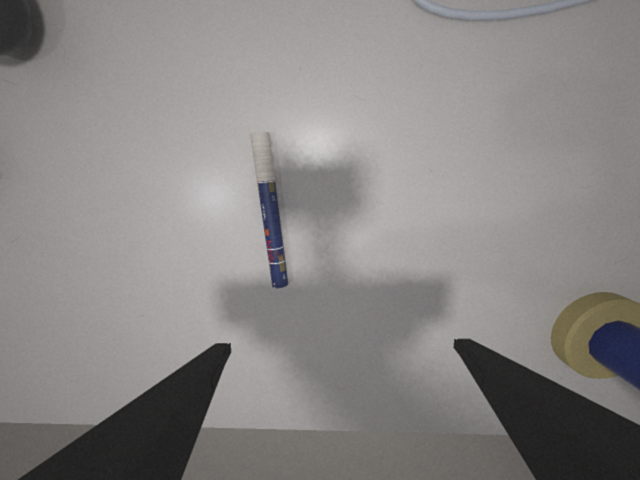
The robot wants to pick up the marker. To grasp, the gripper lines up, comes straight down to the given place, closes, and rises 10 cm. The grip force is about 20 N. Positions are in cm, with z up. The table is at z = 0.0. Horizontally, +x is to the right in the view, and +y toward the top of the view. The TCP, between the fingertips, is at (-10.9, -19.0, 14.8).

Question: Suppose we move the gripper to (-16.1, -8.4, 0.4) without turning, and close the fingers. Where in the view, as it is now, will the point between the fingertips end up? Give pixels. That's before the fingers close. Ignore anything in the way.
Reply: (270, 139)

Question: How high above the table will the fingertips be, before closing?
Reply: 0.4 cm

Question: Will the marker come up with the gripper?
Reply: Yes

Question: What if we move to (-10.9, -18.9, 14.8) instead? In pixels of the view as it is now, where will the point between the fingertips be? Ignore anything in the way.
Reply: (342, 342)

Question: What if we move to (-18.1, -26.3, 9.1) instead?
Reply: (233, 387)

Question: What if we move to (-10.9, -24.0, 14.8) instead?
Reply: (340, 433)

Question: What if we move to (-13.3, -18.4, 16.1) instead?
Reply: (287, 351)

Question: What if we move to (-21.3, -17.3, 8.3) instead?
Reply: (179, 265)

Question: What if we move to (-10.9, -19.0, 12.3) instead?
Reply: (338, 317)

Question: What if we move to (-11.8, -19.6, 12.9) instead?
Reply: (321, 334)

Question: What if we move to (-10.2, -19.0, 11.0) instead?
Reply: (348, 306)
